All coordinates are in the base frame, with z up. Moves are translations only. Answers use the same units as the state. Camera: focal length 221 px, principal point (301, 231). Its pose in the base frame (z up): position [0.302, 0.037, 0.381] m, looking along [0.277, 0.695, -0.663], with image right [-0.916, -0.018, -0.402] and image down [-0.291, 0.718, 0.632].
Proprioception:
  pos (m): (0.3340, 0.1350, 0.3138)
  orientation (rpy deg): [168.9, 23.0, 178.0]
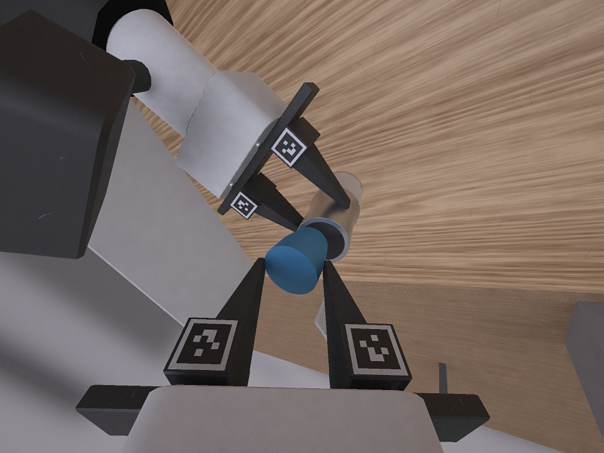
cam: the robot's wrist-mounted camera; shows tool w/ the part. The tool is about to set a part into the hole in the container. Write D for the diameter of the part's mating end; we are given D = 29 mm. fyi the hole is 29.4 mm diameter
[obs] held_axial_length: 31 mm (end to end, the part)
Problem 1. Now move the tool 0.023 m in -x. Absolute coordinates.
(0.3110, 0.1350, 0.3138)
